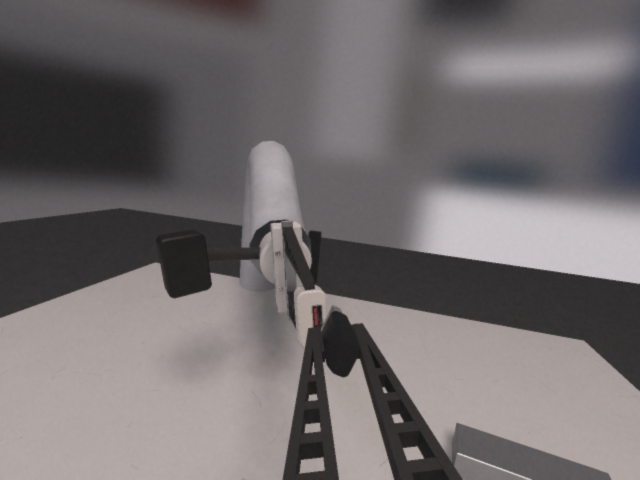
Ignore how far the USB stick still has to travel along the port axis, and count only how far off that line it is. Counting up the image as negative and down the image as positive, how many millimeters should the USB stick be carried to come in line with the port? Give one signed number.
+8 mm
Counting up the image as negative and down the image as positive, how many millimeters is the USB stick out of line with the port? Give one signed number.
-8 mm
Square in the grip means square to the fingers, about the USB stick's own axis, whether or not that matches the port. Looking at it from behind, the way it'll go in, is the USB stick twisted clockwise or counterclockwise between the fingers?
clockwise
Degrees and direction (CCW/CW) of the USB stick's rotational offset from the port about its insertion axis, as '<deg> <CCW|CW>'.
30 CW
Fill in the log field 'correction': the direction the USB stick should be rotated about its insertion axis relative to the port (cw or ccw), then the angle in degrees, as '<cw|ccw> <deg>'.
ccw 30
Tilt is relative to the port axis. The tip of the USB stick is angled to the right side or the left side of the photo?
It is angled to the right side.
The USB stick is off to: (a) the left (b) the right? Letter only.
b
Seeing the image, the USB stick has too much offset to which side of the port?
The right
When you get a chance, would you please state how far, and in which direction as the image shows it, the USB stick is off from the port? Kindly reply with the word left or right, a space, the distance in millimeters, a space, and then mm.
right 1 mm
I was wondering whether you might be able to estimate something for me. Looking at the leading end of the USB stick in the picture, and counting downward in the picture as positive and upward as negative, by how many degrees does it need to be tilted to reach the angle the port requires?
+2°
